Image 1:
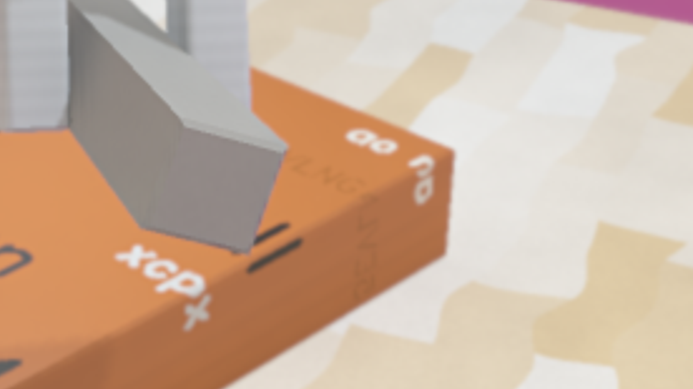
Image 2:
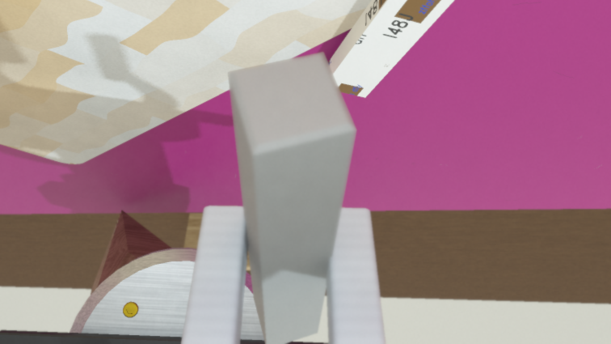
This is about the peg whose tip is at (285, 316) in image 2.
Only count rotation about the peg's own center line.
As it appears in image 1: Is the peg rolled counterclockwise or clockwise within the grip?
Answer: clockwise

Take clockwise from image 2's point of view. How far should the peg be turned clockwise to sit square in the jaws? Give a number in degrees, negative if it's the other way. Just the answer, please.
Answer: 17

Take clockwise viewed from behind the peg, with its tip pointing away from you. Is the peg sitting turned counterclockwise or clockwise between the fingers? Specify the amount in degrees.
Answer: 17° counterclockwise
